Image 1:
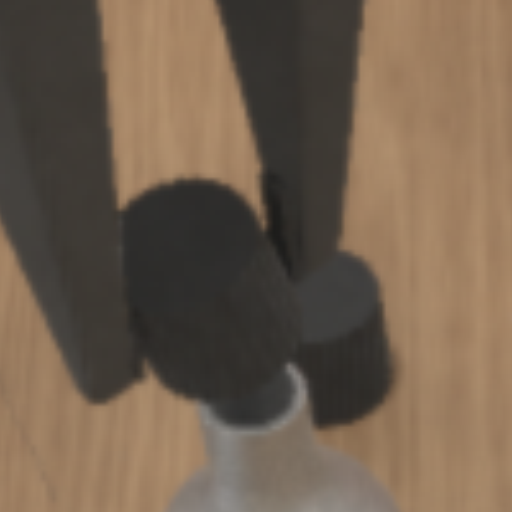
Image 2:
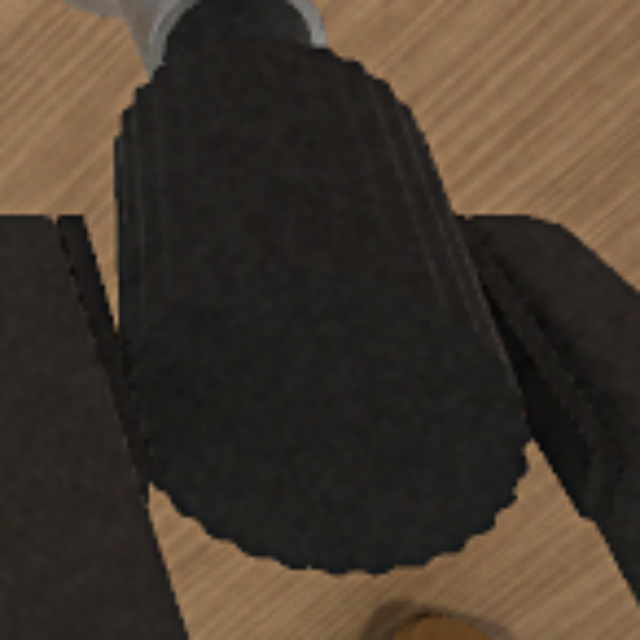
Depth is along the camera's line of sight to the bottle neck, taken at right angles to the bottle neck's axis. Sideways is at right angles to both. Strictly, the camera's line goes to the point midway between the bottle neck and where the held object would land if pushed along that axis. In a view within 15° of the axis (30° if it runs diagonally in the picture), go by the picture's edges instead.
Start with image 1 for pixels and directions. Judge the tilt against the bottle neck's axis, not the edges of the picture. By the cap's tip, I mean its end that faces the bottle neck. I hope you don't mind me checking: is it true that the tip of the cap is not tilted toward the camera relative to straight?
Yes
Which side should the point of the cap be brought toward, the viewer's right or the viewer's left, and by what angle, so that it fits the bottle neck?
The viewer's left, 11°
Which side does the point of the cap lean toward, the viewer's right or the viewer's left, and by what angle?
The viewer's right, 11°
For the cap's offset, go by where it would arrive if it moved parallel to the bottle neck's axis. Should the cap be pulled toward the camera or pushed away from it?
pushed
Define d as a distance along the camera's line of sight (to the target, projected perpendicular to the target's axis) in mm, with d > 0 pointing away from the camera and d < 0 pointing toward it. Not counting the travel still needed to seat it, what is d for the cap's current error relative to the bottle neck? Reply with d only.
-1
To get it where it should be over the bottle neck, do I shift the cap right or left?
right
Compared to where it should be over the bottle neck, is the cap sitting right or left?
left
